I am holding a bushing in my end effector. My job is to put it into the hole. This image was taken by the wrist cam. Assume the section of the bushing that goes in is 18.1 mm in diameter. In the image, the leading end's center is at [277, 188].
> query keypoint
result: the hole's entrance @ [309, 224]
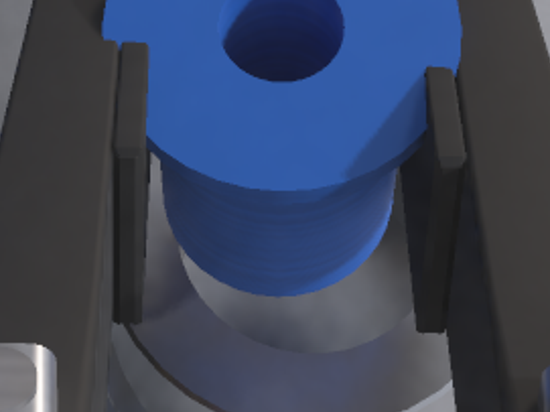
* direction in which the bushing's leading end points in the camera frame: [0.03, 0.56, 0.83]
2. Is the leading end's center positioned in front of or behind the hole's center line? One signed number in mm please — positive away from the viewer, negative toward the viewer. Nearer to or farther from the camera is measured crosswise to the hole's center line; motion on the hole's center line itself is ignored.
-1
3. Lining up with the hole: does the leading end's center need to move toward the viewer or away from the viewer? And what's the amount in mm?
away, 1 mm
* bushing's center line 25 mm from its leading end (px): [281, 32]
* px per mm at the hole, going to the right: 12.2
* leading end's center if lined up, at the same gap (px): [313, 184]
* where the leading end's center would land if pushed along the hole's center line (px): [274, 228]
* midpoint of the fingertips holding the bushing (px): [278, 47]
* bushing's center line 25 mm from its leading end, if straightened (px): [287, 42]
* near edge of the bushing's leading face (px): [267, 296]
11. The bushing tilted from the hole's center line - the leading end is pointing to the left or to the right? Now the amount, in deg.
right, 1°
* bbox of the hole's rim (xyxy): [177, 104, 441, 353]
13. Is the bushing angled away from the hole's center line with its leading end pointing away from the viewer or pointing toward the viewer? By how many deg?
toward, 2°
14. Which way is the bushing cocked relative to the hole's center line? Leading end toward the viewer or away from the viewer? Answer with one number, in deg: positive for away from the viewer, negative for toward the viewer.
-2
